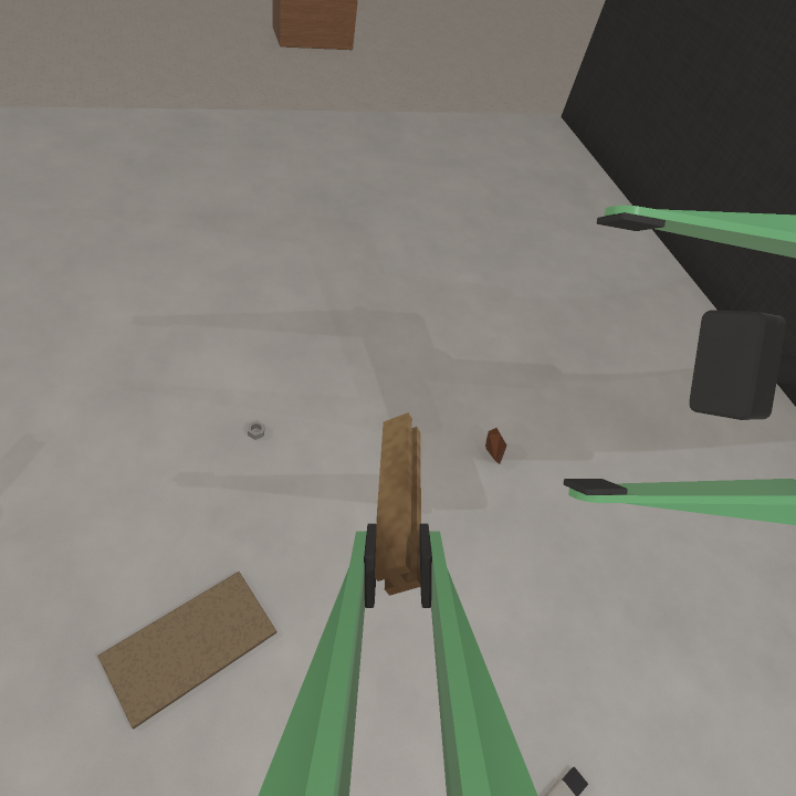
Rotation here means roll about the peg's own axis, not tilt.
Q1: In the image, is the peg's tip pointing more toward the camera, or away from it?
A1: away
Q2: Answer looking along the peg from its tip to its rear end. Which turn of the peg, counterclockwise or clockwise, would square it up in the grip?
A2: counterclockwise
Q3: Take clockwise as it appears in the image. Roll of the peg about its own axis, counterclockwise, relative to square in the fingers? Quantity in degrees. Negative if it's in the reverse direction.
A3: 26
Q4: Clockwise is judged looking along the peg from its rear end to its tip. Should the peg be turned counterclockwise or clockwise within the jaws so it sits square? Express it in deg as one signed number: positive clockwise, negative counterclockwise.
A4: 26
